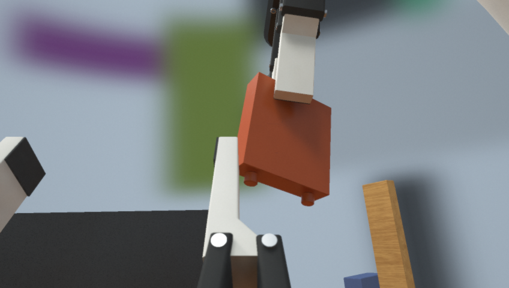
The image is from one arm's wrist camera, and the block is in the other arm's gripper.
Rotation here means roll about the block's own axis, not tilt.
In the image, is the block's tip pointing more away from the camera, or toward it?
toward
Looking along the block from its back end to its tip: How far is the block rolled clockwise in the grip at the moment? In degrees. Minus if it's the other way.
-24
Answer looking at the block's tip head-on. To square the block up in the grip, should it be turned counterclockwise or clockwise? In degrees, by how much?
counterclockwise, 24 degrees
